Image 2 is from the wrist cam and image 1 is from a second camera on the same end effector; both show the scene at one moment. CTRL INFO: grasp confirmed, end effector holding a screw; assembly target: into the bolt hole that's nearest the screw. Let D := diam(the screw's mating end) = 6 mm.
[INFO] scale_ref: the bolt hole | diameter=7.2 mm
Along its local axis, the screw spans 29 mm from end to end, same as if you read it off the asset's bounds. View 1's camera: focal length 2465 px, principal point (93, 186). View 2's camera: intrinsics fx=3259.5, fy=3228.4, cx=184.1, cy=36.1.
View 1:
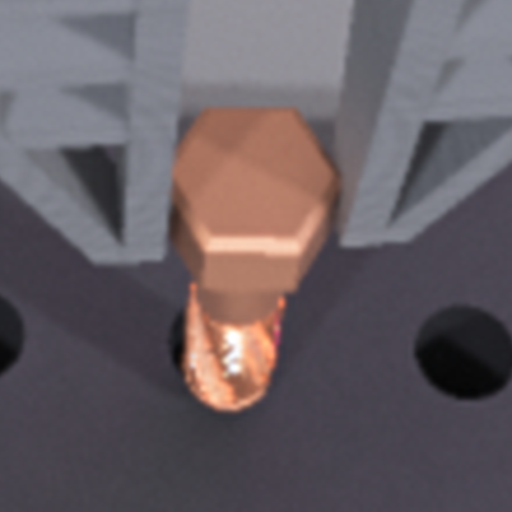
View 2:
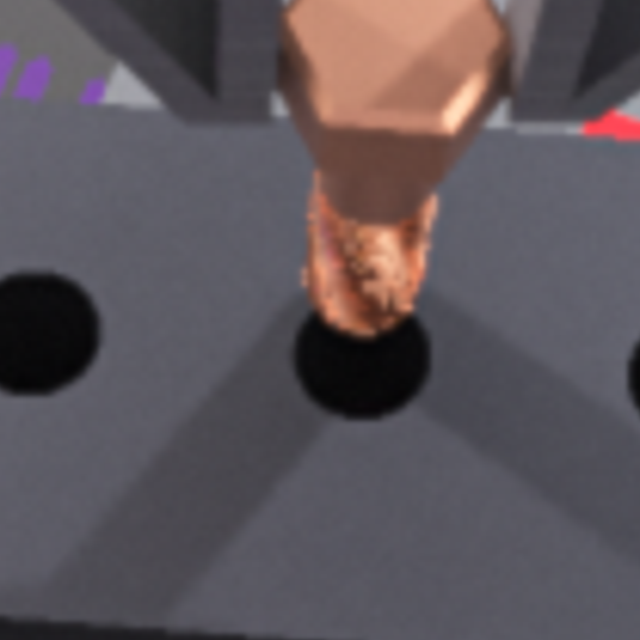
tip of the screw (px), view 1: (227, 369)
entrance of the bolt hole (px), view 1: (220, 343)
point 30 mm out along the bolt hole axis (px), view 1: (271, 142)
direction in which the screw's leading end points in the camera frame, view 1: [0.00, 0.45, 0.89]
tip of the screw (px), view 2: (362, 282)
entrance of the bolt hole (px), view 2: (362, 355)
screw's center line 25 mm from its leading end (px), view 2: (389, 70)
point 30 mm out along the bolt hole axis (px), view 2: (358, 108)
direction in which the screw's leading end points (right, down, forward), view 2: [0.00, 0.45, 0.89]
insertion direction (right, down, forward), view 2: [0.05, 0.45, 0.89]
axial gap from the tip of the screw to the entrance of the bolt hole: 3 mm
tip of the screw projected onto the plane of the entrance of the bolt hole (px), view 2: (362, 301)
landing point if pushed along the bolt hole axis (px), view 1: (223, 384)
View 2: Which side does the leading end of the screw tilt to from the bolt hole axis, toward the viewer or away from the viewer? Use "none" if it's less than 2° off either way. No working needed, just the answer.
none
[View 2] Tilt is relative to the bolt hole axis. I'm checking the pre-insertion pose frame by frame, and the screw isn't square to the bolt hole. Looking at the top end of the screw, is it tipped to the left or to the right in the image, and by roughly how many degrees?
To the right, about 3°
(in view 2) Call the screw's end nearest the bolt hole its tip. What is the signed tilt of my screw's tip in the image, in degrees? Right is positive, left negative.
-3°
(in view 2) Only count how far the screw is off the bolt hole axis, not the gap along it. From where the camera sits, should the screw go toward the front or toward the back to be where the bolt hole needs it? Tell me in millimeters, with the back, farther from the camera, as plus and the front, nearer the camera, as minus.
-3 mm
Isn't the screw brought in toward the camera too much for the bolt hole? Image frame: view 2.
No
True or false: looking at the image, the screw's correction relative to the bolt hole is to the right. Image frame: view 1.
False
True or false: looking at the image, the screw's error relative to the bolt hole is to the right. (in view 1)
True
